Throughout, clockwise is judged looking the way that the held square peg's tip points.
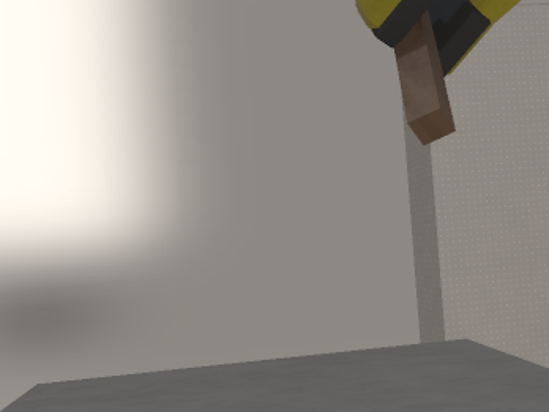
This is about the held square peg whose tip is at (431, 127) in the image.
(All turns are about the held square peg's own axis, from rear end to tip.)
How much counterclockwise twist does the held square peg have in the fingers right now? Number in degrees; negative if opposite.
19

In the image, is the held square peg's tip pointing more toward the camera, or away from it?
Toward

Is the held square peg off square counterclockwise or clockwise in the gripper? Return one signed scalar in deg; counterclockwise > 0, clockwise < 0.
19
